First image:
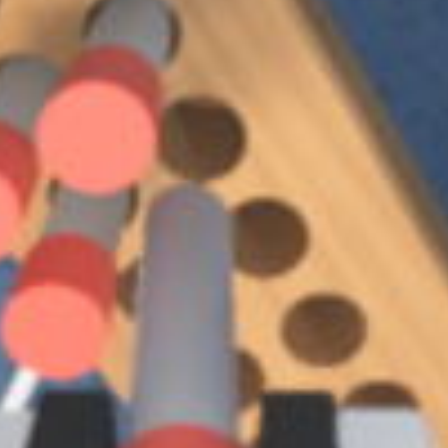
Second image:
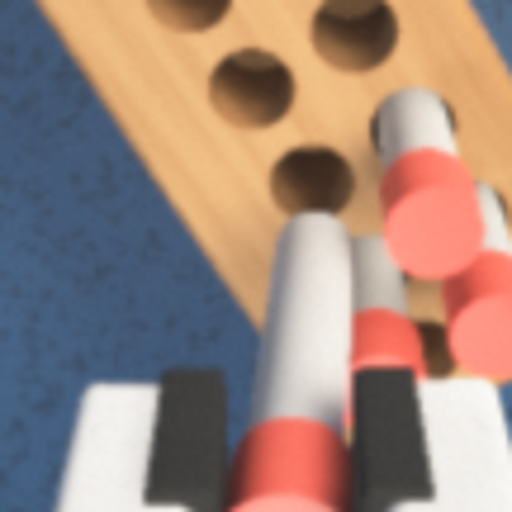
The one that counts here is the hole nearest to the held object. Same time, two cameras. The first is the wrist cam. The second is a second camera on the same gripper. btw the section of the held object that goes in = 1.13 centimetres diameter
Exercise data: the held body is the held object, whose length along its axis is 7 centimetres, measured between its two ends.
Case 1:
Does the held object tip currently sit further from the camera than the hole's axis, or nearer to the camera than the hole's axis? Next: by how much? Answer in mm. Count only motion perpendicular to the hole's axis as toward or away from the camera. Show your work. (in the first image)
The first image: leading end at (187, 218), hole at (199, 139)
The second image: leading end at (314, 244), hole at (311, 183)
Let g be the gap along the axis, d the offset away from the first image's camera, and s the offset to the right in the first image
s ≈ -0.1 mm
In the first image it looks 10.4 mm out along the axis: 0.39 g + 0.92 d = 10.4
In the second image it looks 8.9 mm out along the axis: 0.4 g - 0.9 d - 0.15 s = 8.9
Solving: g = 24.4 mm, d = 1.0 mm
Answer: further, 1.0 mm
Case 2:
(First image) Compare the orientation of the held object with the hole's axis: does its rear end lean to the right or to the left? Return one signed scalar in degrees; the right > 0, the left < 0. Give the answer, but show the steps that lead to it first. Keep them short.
Leading end at (187, 218)
30 mm back along its center line: (184, 338)
If it were straight, that would be at (171, 338)
The difference has a component of 13.1 px to the right
At about 9.08 px/mm, that's 13.1 / 9.08 = 1.4 mm
Its rear end leans asin(1.4 / 30) = 3° that way, so its leading end points to the left
Answer: 3
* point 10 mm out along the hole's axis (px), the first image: (195, 166)
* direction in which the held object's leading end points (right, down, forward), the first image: [-0.13, -0.53, 0.84]
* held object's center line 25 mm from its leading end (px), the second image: (306, 329)
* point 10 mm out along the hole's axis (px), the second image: (312, 209)
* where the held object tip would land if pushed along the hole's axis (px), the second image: (313, 177)
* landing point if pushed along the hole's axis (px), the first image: (198, 145)
